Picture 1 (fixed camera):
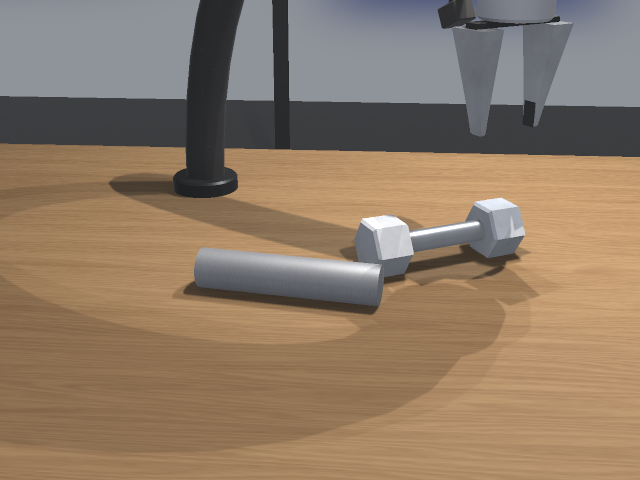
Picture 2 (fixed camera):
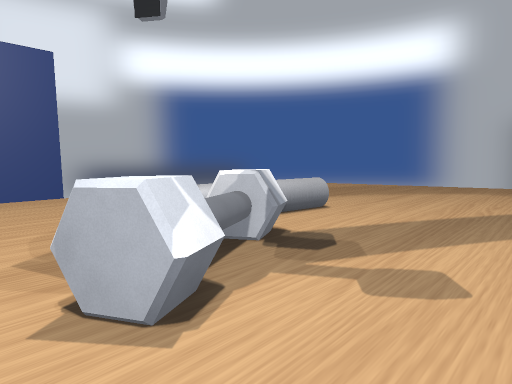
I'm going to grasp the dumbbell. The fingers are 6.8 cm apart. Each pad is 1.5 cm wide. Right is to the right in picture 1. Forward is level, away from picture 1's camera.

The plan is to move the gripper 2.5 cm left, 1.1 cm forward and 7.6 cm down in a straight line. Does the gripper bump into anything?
No.
